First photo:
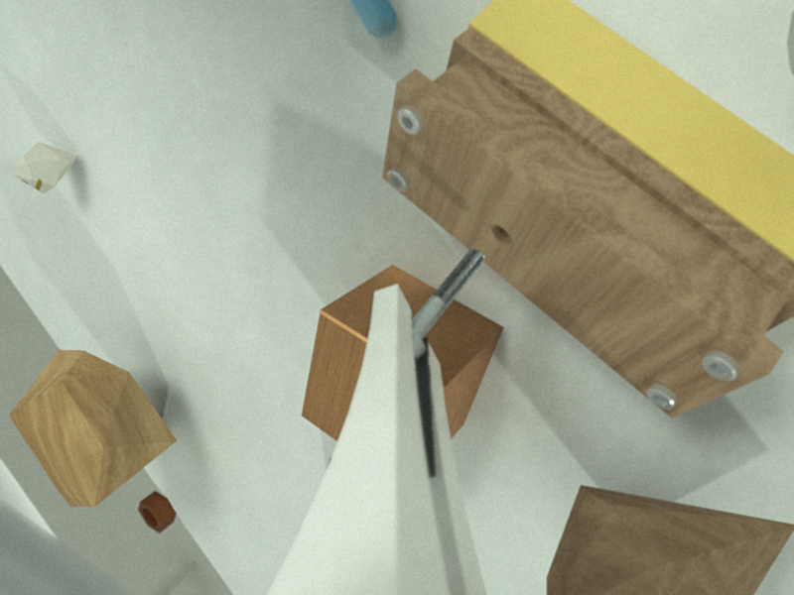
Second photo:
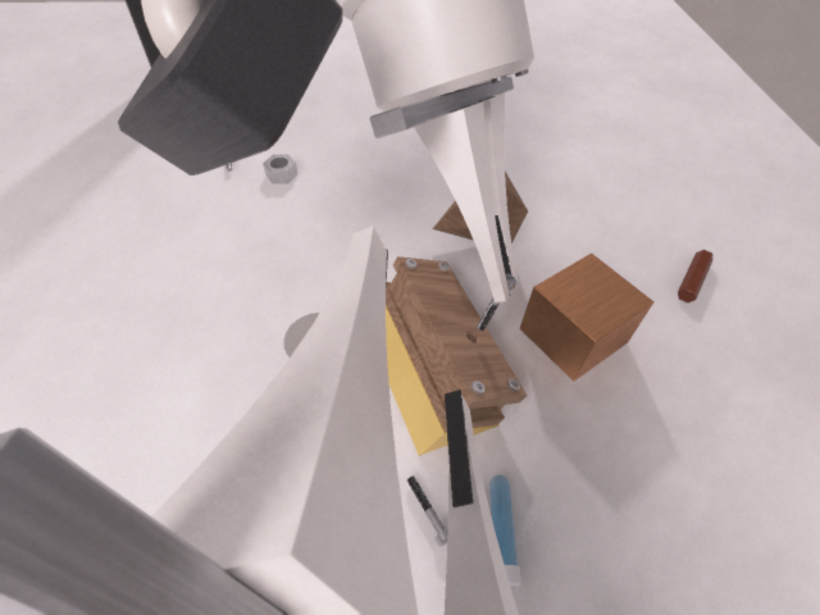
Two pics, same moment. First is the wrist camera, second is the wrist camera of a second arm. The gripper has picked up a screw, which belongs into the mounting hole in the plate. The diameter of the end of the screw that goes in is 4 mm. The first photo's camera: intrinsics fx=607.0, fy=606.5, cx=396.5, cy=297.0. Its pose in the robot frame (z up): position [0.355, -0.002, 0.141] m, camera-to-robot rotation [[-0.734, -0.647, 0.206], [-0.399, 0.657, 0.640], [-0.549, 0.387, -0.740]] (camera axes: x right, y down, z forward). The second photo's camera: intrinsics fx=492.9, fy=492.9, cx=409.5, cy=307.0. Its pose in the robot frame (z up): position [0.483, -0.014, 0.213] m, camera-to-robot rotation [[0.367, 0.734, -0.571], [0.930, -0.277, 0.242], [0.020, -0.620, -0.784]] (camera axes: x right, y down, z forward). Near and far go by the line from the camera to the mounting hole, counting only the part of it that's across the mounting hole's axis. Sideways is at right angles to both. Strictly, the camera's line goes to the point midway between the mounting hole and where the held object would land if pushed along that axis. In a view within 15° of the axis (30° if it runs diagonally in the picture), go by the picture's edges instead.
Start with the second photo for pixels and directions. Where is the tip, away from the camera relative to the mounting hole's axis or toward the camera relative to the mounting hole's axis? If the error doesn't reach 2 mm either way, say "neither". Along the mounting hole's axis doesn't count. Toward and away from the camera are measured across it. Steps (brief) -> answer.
The second photo: tip at [480, 328], mounting hole at [472, 337]
The first photo: tip at [477, 254], mounting hole at [499, 237]
Let g be the gap along the axis, d the offset away from the second photo's camera, and s the offset to the right in the second photo
s ≈ 0.2 mm
In the second photo it looks 5.4 mm out along the axis: 0.82 g + 0.57 d = 5.4
In the first photo it looks -0.6 mm across the axis (down is positive): 0.71 d - 0.7 s = -0.6
Solving: g = 7.0 mm, d = -0.6 mm
Final answer: neither
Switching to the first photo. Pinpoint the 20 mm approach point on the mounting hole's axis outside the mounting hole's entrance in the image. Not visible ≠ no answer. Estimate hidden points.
[439, 296]
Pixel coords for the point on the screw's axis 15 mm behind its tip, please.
[438, 302]
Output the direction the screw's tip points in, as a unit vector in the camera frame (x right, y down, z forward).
[0.58, -0.67, 0.47]
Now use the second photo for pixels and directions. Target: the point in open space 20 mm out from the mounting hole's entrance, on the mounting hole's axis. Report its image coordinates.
[496, 307]
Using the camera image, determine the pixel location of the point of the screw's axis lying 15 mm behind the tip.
[494, 303]
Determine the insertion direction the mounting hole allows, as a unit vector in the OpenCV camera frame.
[-0.43, 0.68, 0.59]
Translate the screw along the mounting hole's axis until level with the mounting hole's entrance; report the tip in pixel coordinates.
[472, 338]
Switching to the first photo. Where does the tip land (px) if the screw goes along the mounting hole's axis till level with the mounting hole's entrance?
[497, 234]
